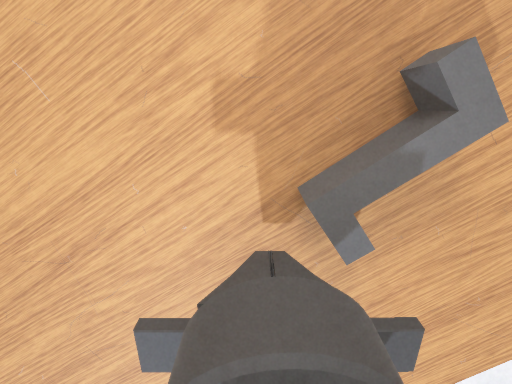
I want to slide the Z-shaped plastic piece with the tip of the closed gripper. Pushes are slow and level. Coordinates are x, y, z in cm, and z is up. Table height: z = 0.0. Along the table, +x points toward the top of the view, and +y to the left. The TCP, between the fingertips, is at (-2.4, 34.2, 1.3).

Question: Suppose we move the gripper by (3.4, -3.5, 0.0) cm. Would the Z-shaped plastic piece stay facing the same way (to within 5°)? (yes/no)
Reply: yes

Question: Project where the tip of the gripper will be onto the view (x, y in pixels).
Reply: (340, 194)
